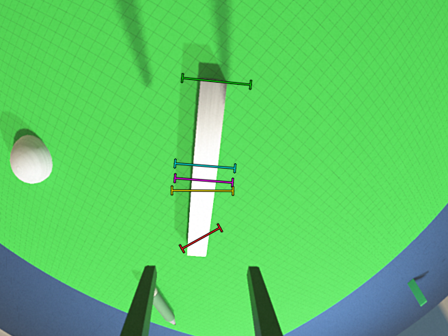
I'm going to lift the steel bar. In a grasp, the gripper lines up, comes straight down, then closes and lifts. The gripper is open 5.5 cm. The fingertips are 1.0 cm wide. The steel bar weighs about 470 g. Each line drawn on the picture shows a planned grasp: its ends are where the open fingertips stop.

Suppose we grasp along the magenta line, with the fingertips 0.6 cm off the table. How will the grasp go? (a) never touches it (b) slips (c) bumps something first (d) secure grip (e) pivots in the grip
d
